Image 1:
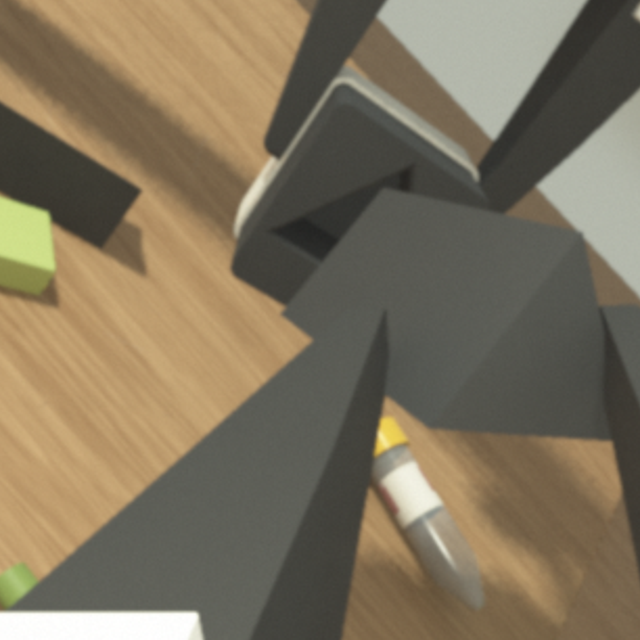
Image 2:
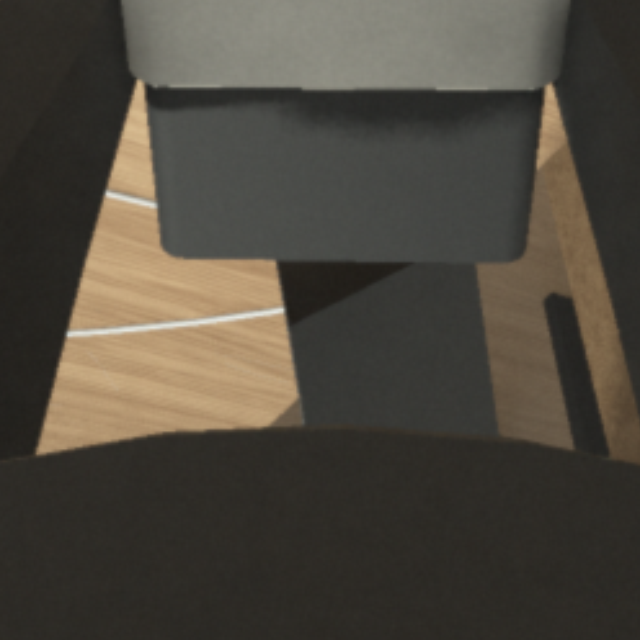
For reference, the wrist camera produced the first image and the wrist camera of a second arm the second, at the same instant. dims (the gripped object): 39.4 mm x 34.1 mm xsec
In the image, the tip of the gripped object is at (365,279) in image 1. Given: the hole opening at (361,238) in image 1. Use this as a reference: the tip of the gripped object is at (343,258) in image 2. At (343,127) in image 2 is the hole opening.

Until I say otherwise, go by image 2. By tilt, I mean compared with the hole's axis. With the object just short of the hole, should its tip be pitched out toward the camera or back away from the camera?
Out toward the camera
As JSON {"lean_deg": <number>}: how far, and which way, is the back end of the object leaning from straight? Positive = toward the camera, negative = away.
{"lean_deg": 20}
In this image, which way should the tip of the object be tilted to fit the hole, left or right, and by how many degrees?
Right, 9 degrees
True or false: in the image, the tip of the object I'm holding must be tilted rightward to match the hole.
True
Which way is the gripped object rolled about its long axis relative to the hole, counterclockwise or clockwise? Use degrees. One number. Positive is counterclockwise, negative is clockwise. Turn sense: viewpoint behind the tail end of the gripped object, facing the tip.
20
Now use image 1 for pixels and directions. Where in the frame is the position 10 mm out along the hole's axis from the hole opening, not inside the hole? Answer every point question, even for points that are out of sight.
(362,251)
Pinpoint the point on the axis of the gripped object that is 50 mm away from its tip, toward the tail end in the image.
(456,323)
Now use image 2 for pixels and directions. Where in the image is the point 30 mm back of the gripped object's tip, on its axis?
(368,417)
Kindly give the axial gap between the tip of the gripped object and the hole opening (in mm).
29 mm
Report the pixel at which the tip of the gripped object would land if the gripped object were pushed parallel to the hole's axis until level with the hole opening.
(344,126)
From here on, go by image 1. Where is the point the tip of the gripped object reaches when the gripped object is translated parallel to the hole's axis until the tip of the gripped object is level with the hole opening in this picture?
(360,239)
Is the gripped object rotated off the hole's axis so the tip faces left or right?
Left
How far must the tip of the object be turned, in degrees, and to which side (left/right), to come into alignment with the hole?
19 degrees, right
